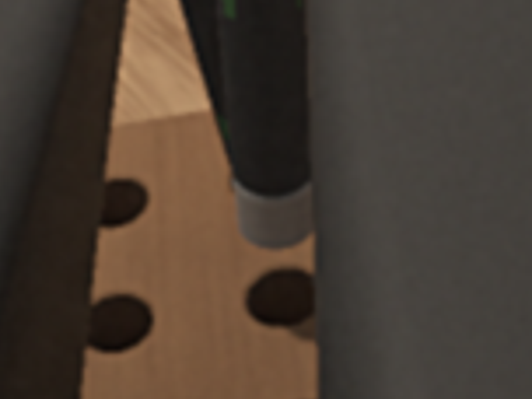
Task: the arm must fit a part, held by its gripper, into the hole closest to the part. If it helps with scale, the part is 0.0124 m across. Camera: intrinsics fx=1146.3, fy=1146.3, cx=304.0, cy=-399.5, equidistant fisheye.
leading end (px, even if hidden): (276, 225)
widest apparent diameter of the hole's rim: 78 px
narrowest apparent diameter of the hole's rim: 59 px
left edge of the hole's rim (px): (245, 305)
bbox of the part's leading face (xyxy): [244, 202, 309, 249]
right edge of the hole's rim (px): (320, 284)
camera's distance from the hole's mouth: 21.1 cm
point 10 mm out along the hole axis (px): (272, 262)
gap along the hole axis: 24.0 mm
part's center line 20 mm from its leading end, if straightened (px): (252, 143)
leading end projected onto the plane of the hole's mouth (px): (302, 307)
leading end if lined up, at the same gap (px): (256, 213)
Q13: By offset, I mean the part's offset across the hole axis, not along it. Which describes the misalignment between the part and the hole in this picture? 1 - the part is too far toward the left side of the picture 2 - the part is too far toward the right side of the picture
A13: 2
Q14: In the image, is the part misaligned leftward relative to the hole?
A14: No
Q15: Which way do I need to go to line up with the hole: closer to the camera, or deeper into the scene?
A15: Deeper into the scene.
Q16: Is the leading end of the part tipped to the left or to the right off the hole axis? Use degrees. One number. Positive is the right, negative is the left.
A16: -8.2
